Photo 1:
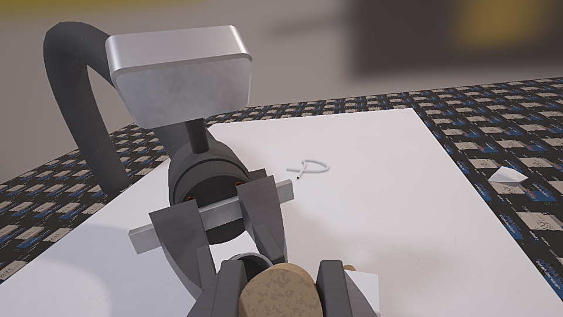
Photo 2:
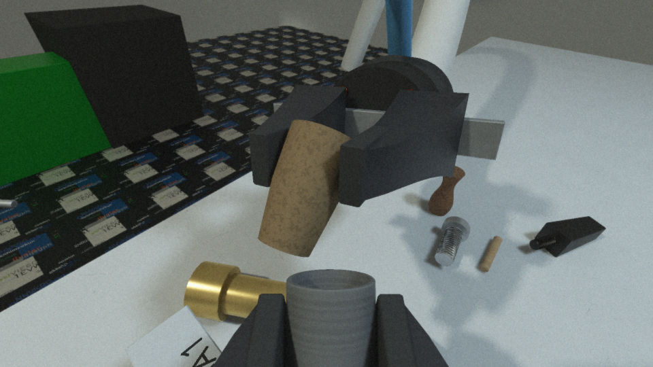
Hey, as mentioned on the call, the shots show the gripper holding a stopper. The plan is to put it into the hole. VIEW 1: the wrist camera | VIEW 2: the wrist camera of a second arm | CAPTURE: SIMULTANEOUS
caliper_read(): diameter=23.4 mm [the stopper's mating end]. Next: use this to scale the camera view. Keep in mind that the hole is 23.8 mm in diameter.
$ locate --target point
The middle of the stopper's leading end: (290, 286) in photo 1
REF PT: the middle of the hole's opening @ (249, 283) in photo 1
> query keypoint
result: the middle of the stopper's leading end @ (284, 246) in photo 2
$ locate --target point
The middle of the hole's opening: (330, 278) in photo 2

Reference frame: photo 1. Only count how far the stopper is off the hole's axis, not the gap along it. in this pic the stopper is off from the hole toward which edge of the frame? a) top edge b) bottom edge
b
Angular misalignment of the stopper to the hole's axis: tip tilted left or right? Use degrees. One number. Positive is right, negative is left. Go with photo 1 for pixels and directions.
18.9
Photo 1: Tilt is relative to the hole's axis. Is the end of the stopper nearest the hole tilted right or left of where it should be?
right
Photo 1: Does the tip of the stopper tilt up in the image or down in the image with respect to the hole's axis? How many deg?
Up, 7.5°
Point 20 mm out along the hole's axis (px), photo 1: (254, 286)
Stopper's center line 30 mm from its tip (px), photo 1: (282, 306)
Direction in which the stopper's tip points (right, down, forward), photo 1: [0.11, 0.28, 0.95]
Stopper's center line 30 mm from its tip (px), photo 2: (316, 162)
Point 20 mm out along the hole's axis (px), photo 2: (330, 211)
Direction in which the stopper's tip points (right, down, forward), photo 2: [-0.35, 0.93, -0.09]
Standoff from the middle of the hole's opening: 8.4 mm
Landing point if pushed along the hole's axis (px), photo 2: (283, 272)
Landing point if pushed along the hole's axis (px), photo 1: (286, 284)
